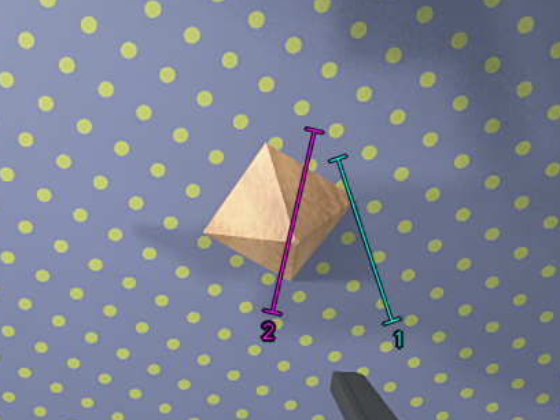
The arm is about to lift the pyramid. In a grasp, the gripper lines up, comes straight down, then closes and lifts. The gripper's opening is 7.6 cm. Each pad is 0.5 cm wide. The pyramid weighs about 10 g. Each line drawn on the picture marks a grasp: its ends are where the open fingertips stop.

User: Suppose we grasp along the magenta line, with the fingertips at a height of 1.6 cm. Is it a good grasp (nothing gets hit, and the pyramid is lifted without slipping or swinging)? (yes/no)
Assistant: no
